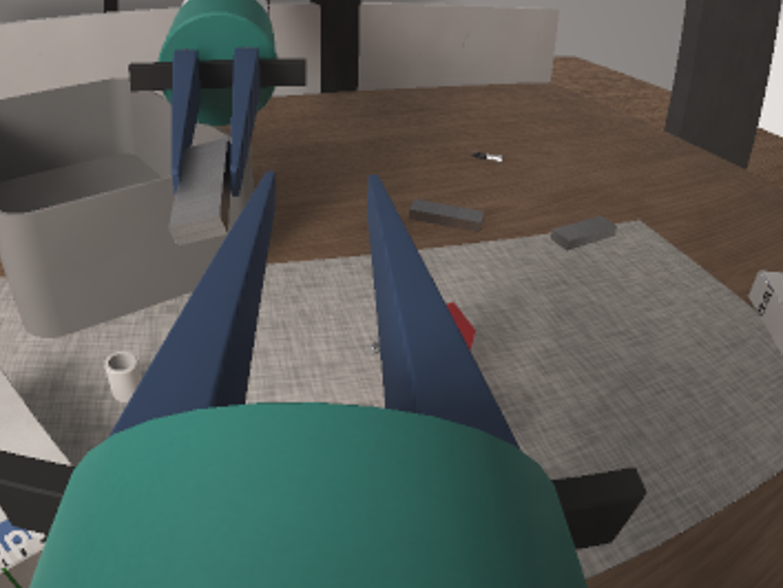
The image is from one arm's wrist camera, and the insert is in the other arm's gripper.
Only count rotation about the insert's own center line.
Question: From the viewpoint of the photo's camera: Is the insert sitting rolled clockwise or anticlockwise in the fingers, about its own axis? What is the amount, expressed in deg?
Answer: 16° anticlockwise

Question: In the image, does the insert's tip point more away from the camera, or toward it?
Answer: toward
